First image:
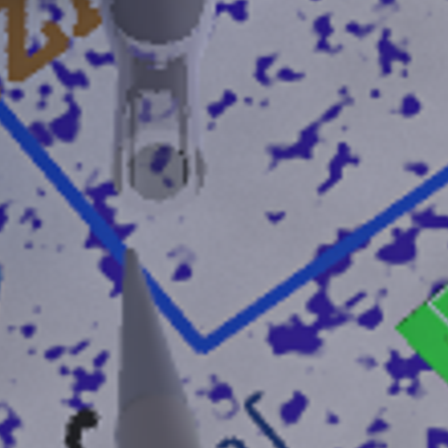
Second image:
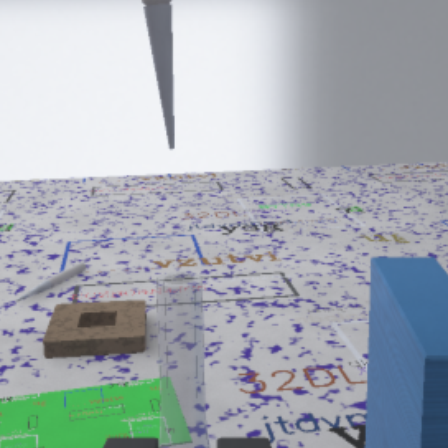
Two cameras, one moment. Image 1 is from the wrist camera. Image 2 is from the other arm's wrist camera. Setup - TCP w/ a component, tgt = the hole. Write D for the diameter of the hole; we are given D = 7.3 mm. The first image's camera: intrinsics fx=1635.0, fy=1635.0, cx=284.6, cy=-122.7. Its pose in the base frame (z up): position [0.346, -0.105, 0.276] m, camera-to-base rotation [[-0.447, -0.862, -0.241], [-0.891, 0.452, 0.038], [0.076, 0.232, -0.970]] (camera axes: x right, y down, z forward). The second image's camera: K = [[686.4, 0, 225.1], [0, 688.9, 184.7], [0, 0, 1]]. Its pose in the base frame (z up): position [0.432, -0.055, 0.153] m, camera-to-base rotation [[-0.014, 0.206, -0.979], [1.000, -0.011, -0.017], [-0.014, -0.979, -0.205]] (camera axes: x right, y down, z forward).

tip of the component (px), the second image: [172, 149]
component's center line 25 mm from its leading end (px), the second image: [160, 32]
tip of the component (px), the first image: [130, 253]
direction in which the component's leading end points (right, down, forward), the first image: [-0.15, -0.23, 0.96]
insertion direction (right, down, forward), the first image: [-0.08, -0.23, 0.97]
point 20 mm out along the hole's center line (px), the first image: [158, 249]
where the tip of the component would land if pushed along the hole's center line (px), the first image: [134, 128]
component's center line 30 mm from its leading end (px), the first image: [154, 422]
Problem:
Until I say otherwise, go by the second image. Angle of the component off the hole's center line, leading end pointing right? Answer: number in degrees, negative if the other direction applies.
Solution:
4.0
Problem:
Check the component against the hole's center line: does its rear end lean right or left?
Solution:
left
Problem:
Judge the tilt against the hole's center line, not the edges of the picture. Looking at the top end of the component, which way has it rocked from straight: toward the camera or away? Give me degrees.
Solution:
Away from the camera, 2.2°
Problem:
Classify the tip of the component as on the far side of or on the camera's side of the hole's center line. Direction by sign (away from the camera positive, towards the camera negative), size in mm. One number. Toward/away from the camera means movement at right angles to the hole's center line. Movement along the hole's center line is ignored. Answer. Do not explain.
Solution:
-6
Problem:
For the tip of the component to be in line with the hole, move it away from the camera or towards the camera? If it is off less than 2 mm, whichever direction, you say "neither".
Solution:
away
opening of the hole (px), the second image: [179, 278]
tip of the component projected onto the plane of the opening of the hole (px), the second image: [176, 288]
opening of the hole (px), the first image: [158, 172]
